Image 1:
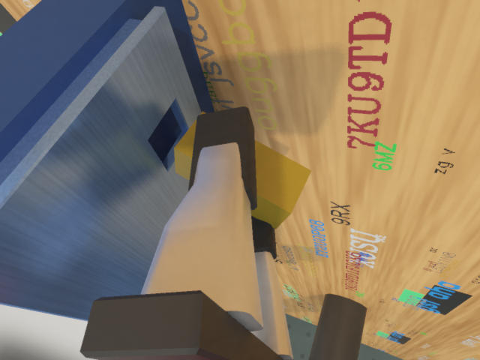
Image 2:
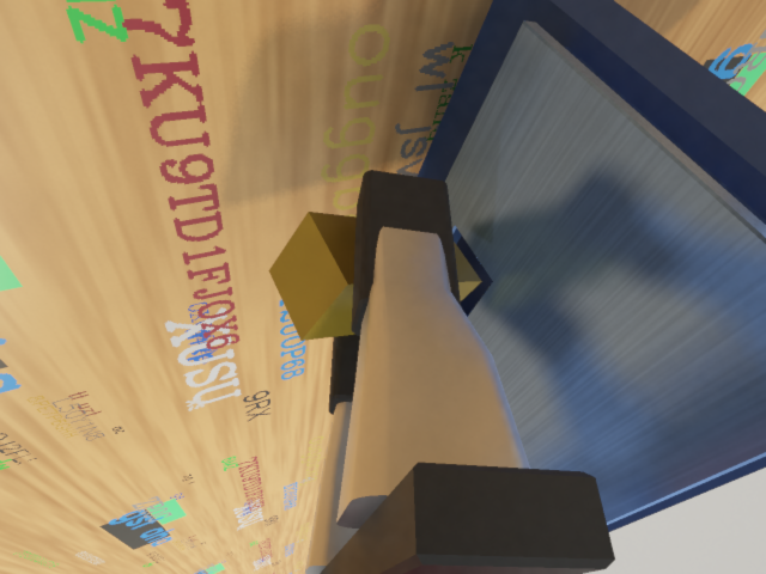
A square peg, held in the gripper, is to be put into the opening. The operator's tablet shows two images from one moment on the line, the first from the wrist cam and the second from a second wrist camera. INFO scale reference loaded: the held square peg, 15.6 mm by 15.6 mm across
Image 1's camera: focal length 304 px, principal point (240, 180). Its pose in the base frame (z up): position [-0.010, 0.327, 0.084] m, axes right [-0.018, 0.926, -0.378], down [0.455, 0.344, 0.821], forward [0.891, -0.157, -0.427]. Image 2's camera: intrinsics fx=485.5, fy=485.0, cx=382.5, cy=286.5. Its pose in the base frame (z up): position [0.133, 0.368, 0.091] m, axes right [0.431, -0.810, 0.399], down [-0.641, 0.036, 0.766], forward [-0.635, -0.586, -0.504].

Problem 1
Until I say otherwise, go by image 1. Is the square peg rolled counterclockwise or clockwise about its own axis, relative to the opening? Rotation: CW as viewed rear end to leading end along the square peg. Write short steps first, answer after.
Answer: Across its leading end, its midline runs from (174, 161) to (201, 126)
Matched to the opening, that would run from (174, 161) to (201, 125)
So it's rolled about 2° clockwise
Final answer: Clockwise

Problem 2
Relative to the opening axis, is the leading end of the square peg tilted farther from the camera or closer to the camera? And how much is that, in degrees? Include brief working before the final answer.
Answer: If it were straight, the square peg would be seen about 61° from end-on
It's seen about 74° from end-on
Its rear end leans 74 - 61 = 13° farther from the camera, so its leading end points closer to the camera
Final answer: Closer, 13 degrees

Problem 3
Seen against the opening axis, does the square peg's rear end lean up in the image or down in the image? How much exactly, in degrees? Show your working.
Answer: Leading end at (188, 143)
30 mm back along its center line: (271, 189)
If it were straight, that would be at (278, 166)
The difference has a component of 24.3 px down in the image
At about 3.34 px/mm, that's 24.3 / 3.34 = 7.3 mm
Its rear end leans asin(7.3 / 30) = 14° that way, so its leading end points up in the image
Final answer: Down, 14 degrees

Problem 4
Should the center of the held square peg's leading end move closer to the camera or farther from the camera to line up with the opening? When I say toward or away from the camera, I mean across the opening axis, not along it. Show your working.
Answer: Image 1: leading end at (188, 143), opening at (171, 136)
Image 2: leading end at (439, 276), opening at (457, 277)
Let g be the gap along the axis, d the offset away from image 1's camera, and s the offset downward in image 1
s ≈ 0.7 mm
In image 1 it looks 5.5 mm out along the axis: 0.85 g + 0.53 d = 5.5
In image 2 it looks -0.8 mm across the axis (down is positive): -0.91 d + 0.41 s = -0.8
Solving: g = 5.7 mm, d = 1.2 mm
Final answer: Closer
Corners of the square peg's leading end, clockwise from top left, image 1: (202, 111), (200, 138), (175, 172), (174, 148)
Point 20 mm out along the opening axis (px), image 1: (228, 151)
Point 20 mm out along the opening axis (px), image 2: (383, 289)
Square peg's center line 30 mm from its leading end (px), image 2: (338, 276)
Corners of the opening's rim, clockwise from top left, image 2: (455, 227), (491, 281), (460, 324), (429, 273)
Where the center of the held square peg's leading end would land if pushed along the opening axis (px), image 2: (460, 272)
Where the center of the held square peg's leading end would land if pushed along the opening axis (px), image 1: (173, 138)

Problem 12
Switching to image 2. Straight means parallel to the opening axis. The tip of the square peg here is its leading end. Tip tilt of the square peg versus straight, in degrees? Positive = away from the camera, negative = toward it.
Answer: +18°

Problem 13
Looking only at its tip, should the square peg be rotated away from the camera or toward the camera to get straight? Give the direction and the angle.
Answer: Toward the camera, 18°
